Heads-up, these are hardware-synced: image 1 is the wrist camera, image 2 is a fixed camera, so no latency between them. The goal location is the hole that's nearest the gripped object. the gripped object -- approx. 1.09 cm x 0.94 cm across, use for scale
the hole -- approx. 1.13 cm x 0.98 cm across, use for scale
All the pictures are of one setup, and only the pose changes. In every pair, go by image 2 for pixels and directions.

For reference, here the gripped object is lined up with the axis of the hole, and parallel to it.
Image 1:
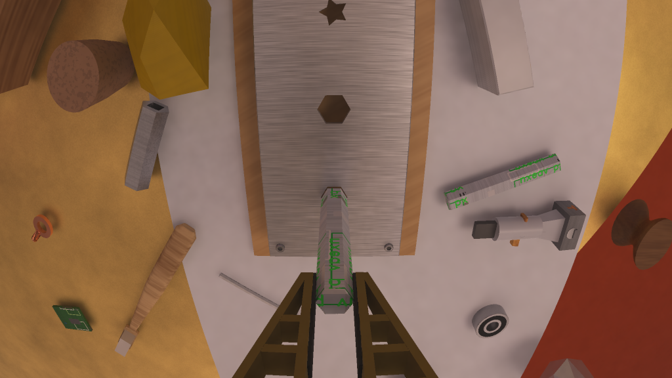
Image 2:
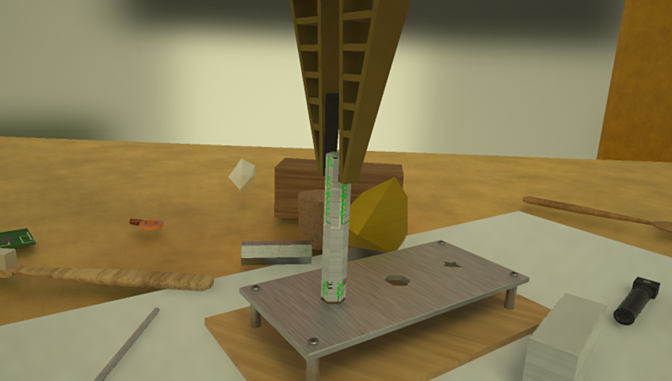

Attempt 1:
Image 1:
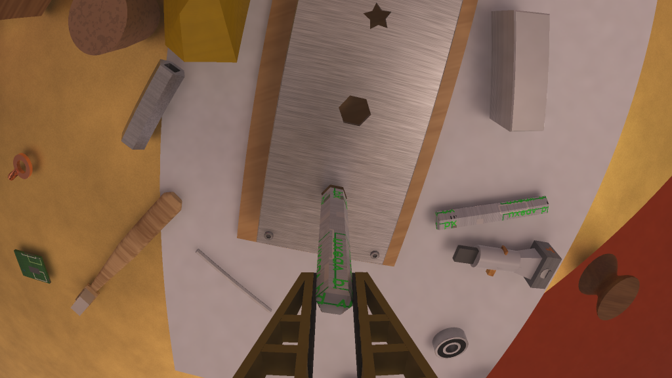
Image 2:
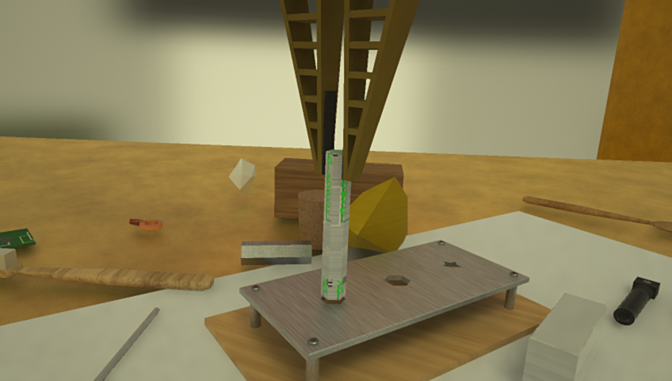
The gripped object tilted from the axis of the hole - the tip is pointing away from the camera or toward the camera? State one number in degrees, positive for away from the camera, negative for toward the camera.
0
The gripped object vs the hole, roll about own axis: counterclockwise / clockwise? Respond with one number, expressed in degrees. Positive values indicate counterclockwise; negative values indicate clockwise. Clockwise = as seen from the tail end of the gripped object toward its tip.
0
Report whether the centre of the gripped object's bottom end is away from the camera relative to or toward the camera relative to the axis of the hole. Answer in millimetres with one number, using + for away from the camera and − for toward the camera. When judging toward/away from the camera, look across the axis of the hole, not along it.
0

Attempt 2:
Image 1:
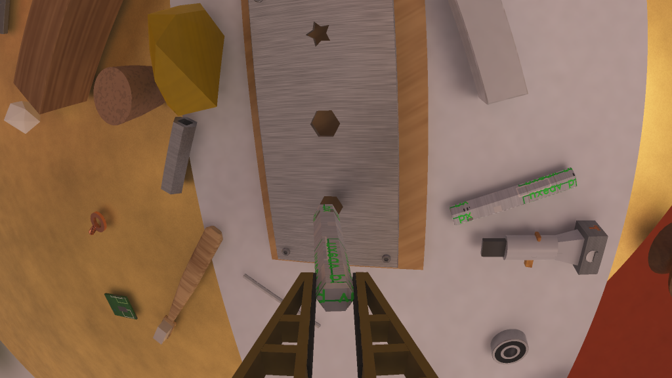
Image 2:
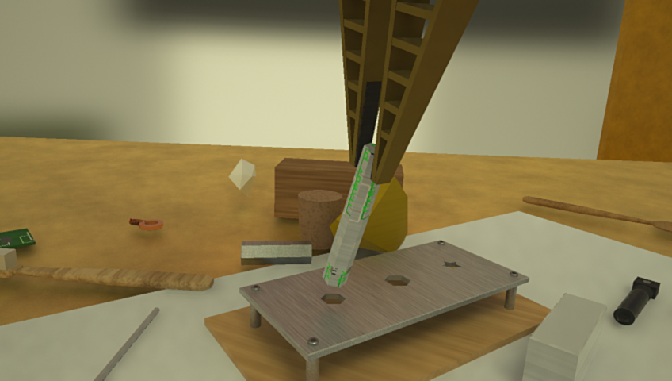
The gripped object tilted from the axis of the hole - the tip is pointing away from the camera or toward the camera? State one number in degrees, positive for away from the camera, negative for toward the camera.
12
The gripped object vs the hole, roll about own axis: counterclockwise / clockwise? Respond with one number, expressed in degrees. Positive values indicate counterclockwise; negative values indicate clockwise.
-4
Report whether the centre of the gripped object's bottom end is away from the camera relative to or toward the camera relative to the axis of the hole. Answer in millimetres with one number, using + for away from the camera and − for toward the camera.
0

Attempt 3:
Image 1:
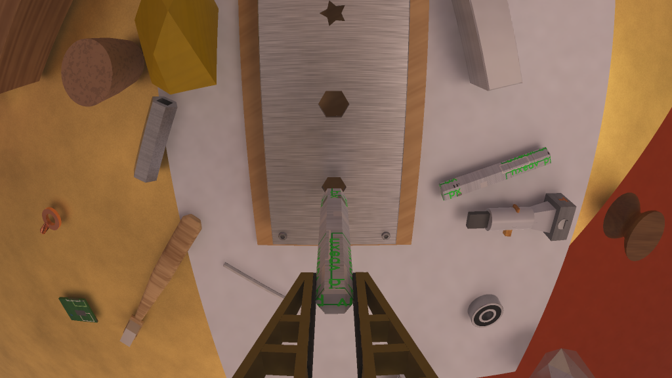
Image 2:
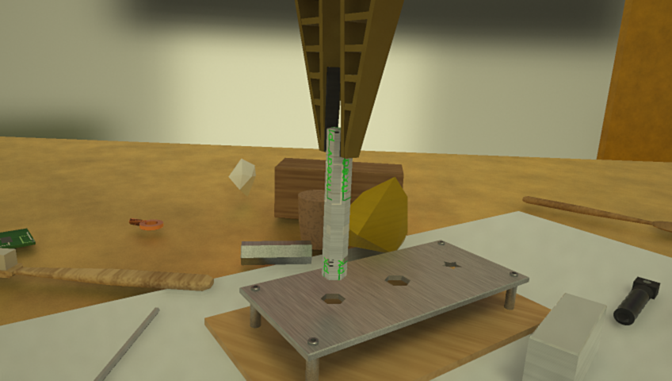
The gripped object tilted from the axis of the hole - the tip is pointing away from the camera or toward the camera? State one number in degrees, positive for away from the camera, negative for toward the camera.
0
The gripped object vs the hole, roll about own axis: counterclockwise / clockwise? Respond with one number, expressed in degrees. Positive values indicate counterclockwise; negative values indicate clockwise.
0
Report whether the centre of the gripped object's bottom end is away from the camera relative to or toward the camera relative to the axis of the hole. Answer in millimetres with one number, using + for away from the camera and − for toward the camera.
0
